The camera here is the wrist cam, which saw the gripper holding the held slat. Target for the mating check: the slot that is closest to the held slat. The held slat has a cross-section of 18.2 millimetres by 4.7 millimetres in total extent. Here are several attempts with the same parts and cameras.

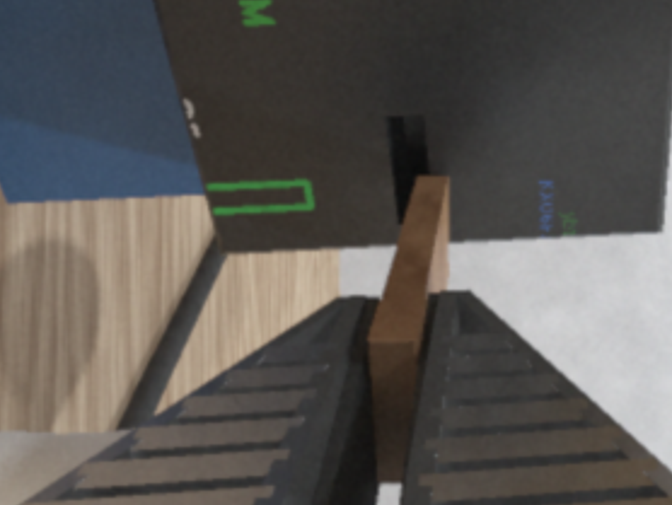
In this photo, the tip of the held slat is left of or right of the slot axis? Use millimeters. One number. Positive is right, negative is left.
5.3
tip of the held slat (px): [434, 227]
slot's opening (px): [410, 171]
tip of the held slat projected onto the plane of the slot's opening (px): [434, 223]

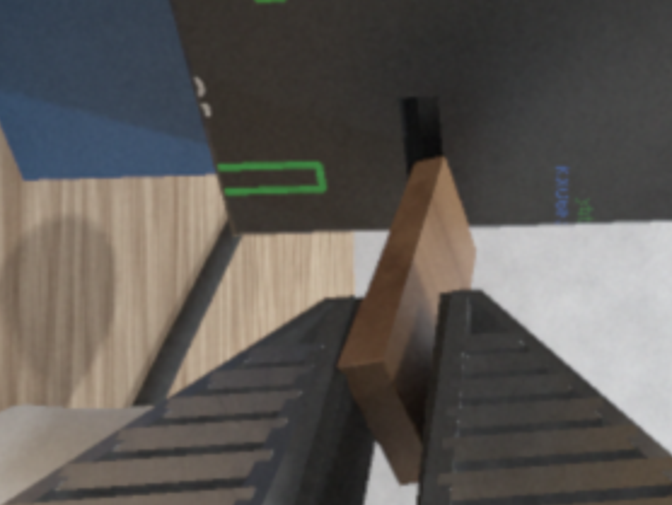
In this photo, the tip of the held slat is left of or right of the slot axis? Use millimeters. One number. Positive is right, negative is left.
5.3
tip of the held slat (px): [447, 207]
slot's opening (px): [423, 154]
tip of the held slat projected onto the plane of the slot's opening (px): [447, 206]

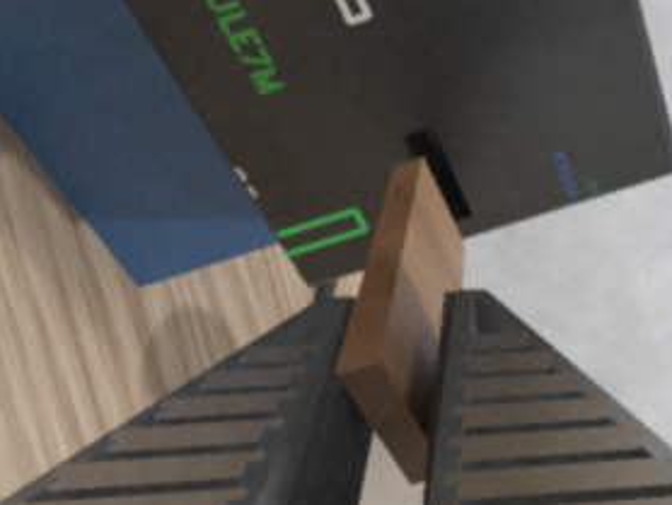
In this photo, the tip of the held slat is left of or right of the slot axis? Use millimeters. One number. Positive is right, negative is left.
-0.3
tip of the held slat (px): [431, 207]
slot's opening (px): [438, 177]
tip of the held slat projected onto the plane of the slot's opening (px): [436, 175]

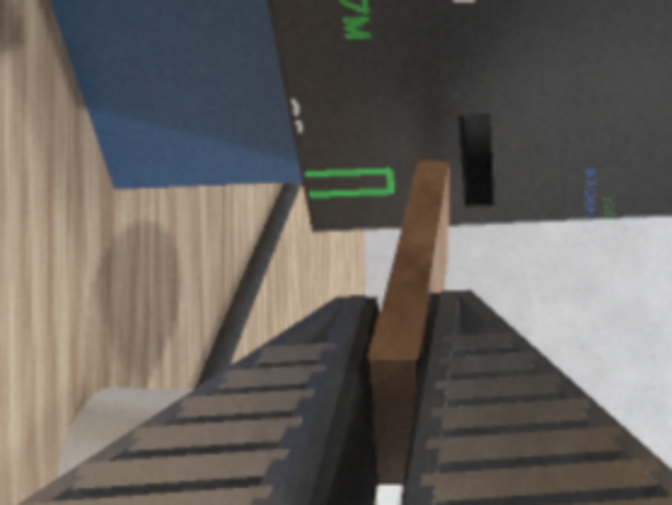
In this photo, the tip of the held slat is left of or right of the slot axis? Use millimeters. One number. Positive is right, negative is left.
-6.3
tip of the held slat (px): [434, 210]
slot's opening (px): [476, 161]
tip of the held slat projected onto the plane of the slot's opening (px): [442, 162]

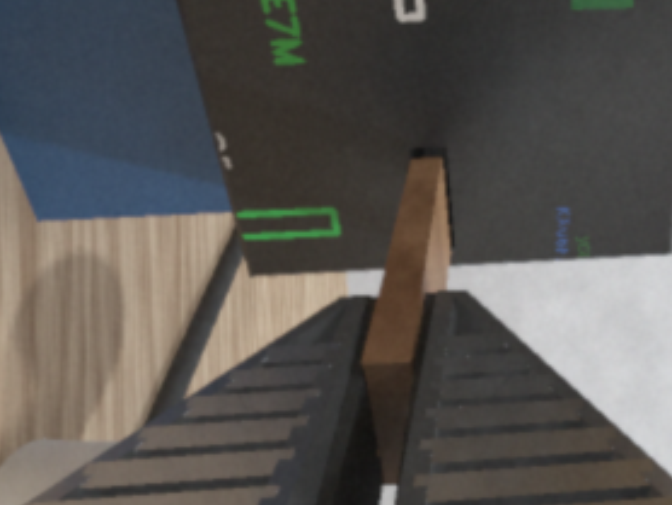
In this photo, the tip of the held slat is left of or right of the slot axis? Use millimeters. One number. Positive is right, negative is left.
0.0
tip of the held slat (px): [431, 207]
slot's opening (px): [433, 199]
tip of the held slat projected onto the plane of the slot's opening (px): [433, 199]

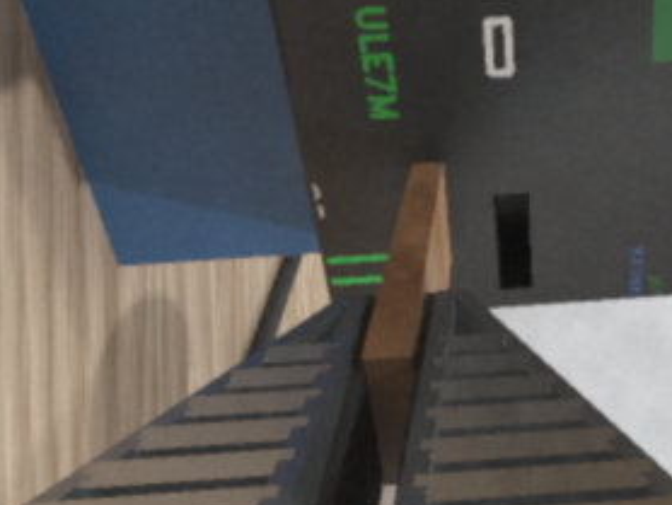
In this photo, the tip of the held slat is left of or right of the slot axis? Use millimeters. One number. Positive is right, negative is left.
-13.6
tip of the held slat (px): [432, 212]
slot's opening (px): [513, 243]
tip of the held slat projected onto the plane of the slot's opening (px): [433, 206]

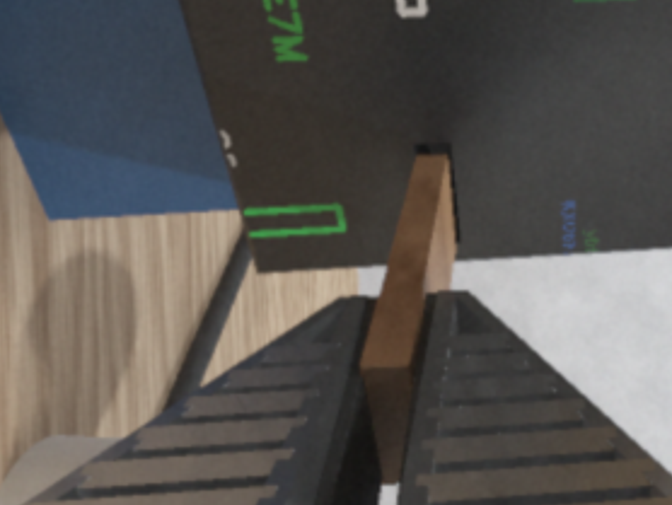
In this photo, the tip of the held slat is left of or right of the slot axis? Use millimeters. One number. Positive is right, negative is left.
0.0
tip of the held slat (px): [437, 204]
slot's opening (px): [438, 195]
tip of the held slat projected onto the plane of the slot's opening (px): [438, 196]

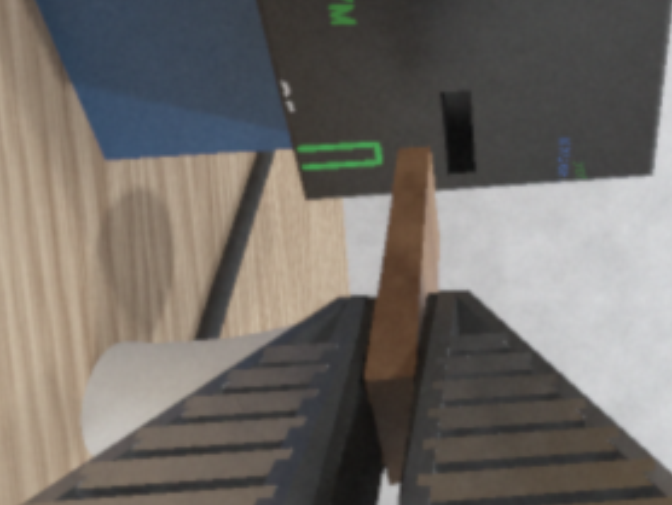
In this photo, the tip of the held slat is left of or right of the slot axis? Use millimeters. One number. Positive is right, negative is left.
-6.3
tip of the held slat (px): [420, 195]
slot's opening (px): [458, 134]
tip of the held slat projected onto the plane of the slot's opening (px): [427, 112]
